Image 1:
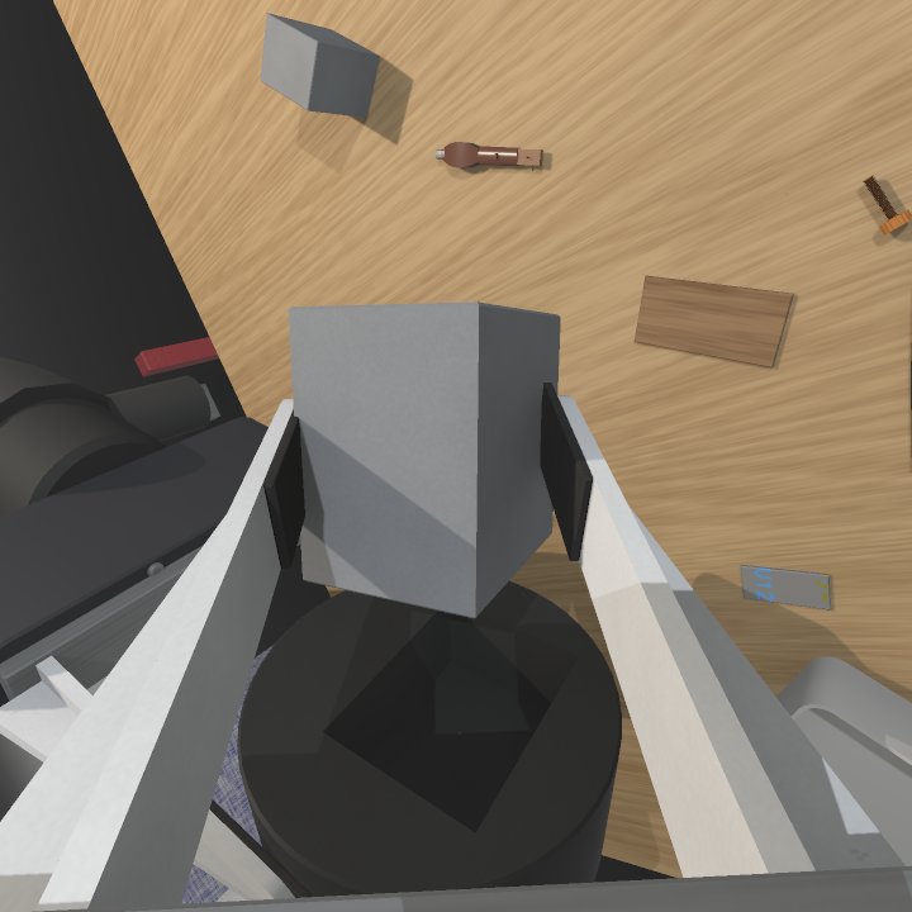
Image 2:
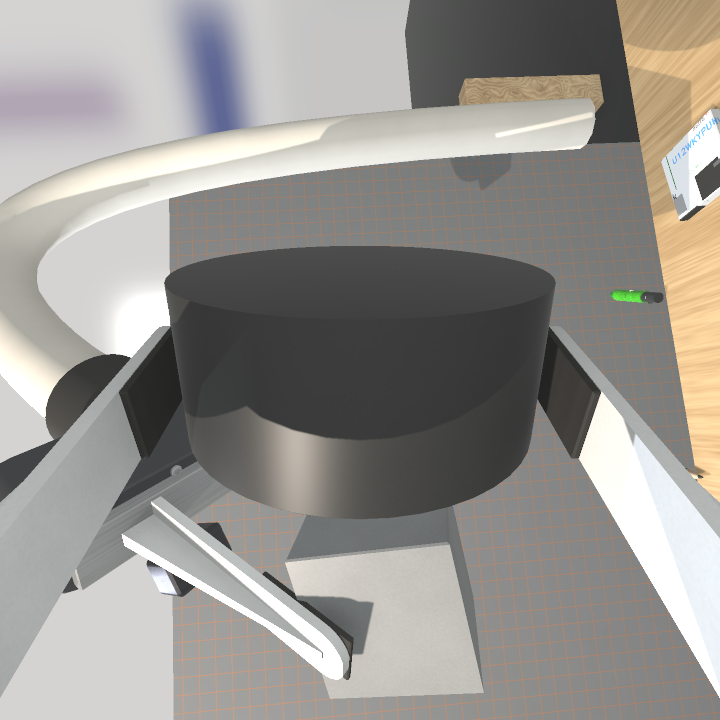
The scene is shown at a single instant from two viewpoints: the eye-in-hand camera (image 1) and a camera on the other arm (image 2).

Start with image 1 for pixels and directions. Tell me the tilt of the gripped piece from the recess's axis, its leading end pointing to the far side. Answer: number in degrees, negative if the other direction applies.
-16
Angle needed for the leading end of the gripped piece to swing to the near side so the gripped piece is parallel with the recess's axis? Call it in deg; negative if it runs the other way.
-16
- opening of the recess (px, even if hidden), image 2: (367, 398)
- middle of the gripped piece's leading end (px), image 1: (441, 555)
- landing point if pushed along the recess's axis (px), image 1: (445, 677)
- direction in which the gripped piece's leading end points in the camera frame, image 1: [0.00, 0.98, 0.20]
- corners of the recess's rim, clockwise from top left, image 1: (448, 599), (579, 656), (475, 832), (322, 732)
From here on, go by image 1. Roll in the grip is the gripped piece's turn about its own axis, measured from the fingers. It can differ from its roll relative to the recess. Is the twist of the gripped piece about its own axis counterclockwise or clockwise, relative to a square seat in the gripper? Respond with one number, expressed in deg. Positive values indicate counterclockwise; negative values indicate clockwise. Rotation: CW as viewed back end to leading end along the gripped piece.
-28
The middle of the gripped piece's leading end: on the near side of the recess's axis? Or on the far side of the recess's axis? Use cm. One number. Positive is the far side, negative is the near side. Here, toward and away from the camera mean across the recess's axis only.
+0.48
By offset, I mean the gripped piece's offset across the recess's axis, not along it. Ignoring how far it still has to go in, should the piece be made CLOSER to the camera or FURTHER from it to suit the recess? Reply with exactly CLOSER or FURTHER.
CLOSER
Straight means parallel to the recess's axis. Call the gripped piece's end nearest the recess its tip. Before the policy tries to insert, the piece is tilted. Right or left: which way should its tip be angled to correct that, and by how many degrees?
Right, 2 degrees
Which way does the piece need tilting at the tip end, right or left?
Right
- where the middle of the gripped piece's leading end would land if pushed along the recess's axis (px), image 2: (373, 406)
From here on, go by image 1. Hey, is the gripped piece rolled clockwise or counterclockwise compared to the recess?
counterclockwise
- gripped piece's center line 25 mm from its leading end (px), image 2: (388, 572)
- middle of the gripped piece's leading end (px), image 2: (372, 513)
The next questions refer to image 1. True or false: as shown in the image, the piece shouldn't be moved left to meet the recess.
True
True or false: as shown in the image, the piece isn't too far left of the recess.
False
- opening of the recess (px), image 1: (459, 691)
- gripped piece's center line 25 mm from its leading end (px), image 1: (441, 455)
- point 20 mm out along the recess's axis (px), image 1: (458, 636)
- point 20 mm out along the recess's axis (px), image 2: (366, 450)
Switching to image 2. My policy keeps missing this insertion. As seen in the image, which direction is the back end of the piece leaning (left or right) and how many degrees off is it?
Right, 14 degrees
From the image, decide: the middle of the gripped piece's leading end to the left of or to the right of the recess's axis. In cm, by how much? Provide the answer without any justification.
0.20 cm right
